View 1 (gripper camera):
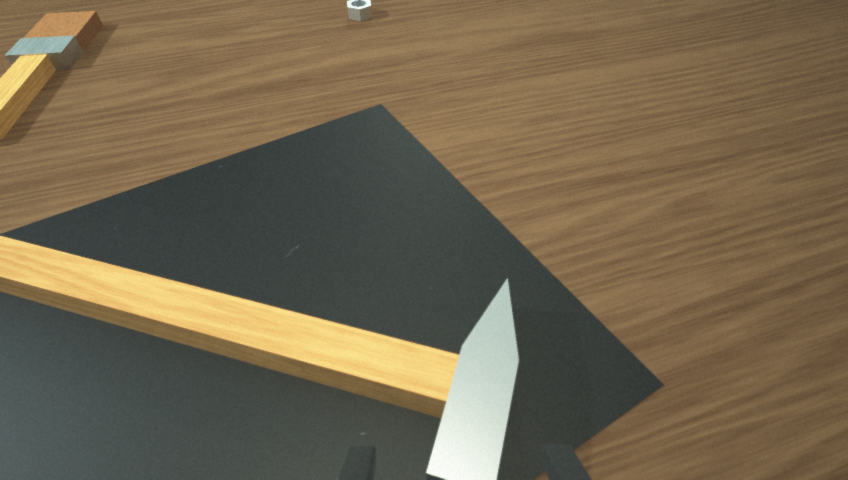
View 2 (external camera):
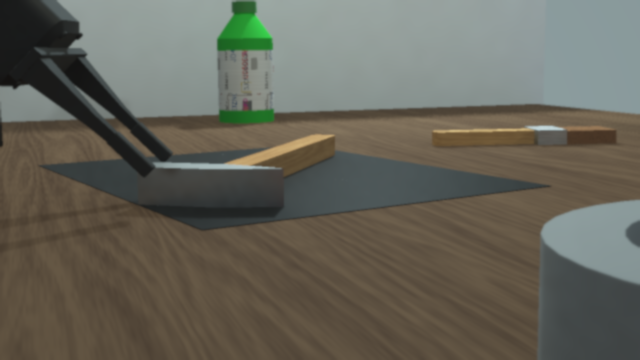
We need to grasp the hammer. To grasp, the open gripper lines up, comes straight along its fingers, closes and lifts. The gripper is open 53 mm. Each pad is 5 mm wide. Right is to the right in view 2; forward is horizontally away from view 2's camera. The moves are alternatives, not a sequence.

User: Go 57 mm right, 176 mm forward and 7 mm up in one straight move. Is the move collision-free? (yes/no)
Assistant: no

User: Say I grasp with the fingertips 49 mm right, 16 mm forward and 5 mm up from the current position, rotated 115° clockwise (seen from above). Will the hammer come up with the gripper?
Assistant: No
